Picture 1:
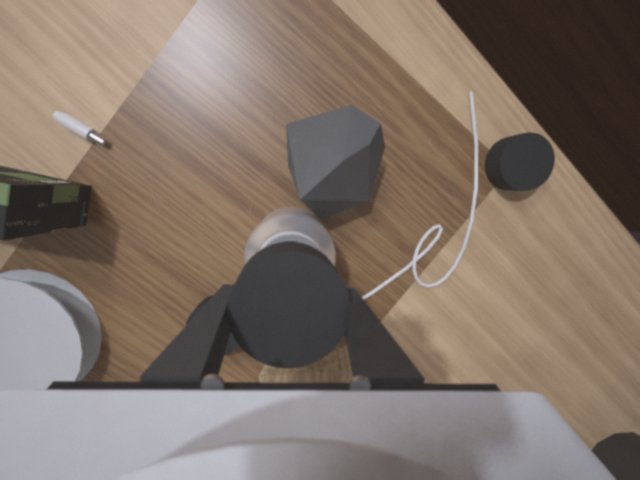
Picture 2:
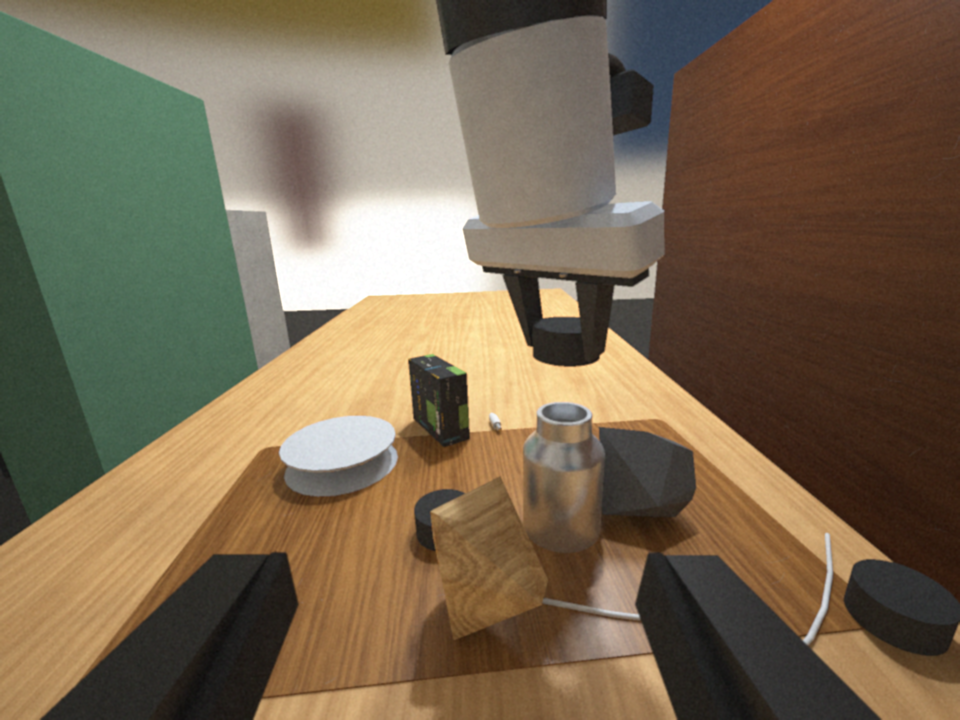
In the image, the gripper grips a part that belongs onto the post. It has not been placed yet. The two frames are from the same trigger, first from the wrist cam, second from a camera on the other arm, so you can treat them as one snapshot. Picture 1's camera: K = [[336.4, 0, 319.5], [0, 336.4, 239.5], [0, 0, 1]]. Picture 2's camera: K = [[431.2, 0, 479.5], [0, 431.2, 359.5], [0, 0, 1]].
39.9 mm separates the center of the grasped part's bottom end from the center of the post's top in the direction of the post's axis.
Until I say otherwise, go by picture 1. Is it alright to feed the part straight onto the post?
Yes. It's lined up and straight, so guide it straight on.
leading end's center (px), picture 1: (289, 292)
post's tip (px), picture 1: (290, 269)
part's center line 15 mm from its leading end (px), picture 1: (289, 305)
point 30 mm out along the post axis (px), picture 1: (289, 285)
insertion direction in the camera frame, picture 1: [-0.08, -0.15, 0.98]
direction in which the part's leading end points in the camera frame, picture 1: [-0.10, -0.16, 0.98]
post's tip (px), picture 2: (564, 412)
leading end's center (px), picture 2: (565, 355)
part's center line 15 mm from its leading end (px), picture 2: (566, 333)
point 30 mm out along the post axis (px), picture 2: (565, 370)
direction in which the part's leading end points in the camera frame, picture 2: [0.02, 0.95, 0.32]
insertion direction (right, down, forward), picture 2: [0.03, 0.95, 0.31]
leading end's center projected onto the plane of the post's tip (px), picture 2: (564, 412)
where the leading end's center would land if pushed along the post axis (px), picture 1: (290, 269)
